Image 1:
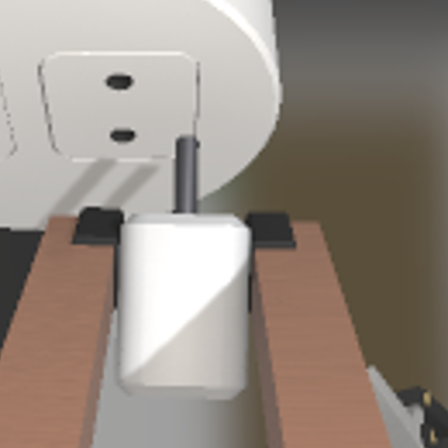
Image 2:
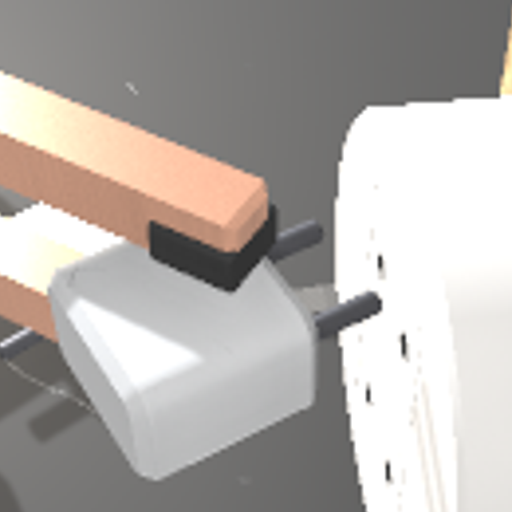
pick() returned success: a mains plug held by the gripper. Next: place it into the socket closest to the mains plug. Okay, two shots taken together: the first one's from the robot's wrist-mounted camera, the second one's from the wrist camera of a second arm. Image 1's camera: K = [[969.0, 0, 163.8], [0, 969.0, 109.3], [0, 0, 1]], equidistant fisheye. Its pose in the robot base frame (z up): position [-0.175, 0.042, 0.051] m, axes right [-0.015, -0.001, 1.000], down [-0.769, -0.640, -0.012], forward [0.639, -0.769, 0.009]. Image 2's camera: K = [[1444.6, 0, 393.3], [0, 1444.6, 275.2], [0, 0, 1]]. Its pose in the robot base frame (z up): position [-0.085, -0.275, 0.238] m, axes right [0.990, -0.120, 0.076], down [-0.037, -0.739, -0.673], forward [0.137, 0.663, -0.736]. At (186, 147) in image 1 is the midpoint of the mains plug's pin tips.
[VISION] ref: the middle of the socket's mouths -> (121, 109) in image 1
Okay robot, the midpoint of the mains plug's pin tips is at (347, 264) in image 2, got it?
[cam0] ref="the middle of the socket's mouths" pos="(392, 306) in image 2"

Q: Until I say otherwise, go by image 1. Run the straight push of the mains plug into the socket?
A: No. Swing the mains plug's back end 3° right and 21° toward the camera, pivoting on its tip. Move the mains plug 12.8 mm left. Then guide it straight in.
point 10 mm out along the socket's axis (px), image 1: (120, 152)
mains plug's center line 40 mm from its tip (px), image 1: (180, 353)
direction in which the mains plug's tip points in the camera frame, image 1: [0.03, -0.97, 0.24]
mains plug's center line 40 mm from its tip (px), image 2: (136, 360)
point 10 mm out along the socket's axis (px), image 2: (337, 312)
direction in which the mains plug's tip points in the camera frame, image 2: [0.84, -0.39, 0.38]
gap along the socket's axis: 9.0 mm
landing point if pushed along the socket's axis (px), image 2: (398, 258)
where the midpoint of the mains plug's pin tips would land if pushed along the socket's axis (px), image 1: (185, 110)

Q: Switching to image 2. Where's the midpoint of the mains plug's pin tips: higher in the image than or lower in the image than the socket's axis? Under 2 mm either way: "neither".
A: higher

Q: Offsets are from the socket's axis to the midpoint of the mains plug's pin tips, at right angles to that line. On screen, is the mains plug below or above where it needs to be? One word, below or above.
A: above
